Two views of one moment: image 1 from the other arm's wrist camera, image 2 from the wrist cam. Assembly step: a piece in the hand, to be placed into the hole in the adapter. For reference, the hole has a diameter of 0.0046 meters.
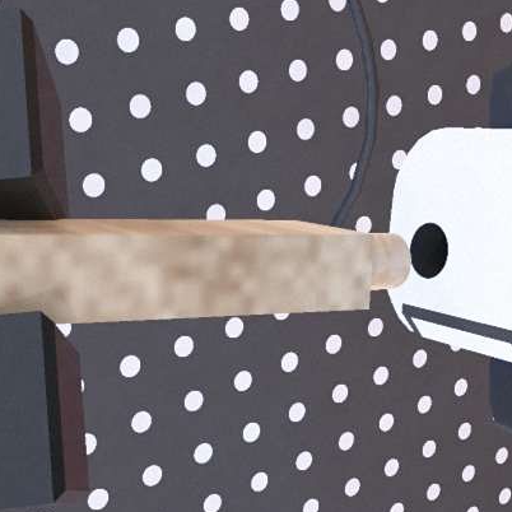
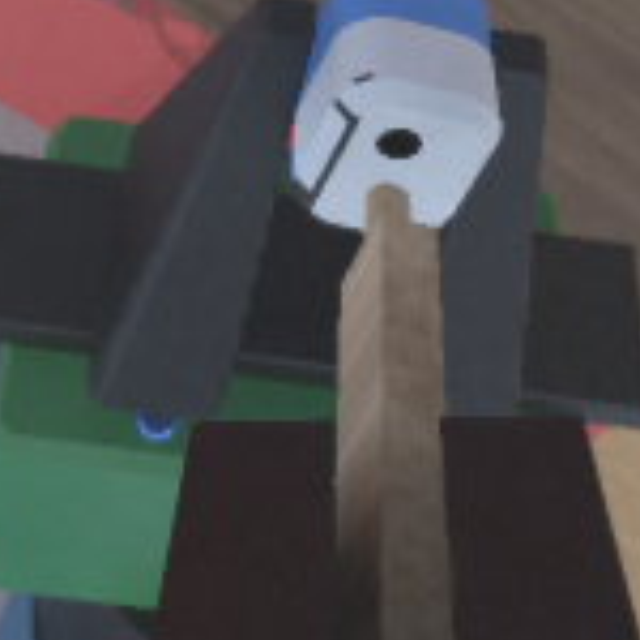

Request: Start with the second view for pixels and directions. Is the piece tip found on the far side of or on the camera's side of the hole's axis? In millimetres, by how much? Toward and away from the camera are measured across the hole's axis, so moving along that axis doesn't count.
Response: 1.1 mm to the far side
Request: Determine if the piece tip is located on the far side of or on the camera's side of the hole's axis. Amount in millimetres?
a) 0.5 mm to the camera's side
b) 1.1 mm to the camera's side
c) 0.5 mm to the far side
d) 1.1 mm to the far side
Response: d
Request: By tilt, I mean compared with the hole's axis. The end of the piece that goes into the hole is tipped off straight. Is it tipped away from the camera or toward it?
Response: away
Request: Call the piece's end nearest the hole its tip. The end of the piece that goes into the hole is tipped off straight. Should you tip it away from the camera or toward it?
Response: toward
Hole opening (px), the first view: [428, 250]
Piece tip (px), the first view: [394, 260]
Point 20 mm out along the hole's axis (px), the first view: [216, 240]
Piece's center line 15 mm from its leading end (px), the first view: [222, 264]
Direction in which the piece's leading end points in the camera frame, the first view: [0.87, -0.03, 0.49]
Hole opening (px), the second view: [398, 144]
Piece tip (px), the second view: [387, 198]
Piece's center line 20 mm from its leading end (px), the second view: [389, 418]
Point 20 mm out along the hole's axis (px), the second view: [409, 358]
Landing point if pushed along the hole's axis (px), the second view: [385, 152]
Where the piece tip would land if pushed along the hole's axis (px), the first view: [440, 262]
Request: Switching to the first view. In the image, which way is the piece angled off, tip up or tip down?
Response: Tip up
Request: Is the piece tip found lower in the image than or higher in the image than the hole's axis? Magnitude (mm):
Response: 0.9 mm lower
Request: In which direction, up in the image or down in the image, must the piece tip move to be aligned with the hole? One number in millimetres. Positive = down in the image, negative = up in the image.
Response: -0.9
